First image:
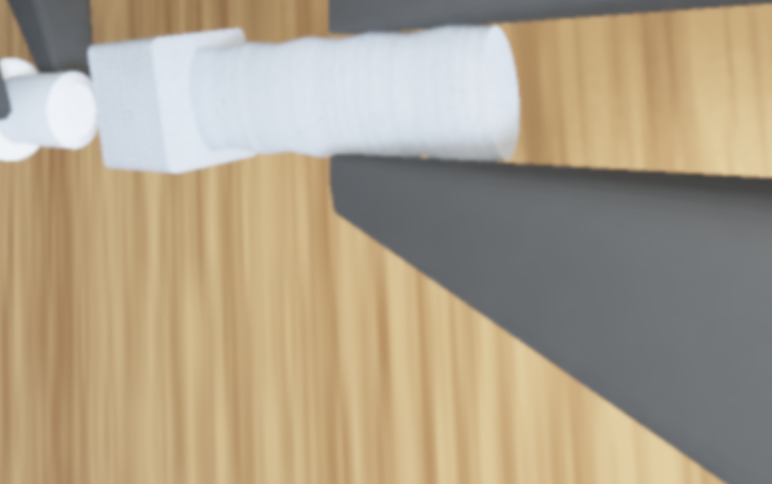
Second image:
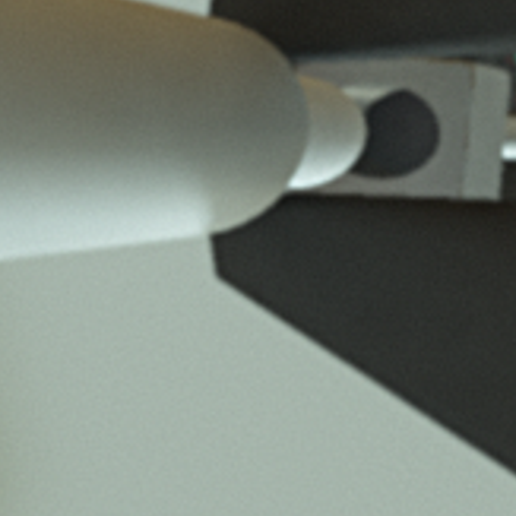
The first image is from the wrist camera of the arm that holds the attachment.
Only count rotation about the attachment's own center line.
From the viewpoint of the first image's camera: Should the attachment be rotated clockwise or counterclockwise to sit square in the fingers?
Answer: clockwise
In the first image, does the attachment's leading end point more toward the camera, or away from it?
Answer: away
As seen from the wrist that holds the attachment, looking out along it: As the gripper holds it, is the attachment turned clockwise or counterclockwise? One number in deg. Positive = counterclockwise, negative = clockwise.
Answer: 8
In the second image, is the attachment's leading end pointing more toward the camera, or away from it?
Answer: toward
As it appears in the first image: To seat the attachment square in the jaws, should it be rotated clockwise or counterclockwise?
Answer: clockwise
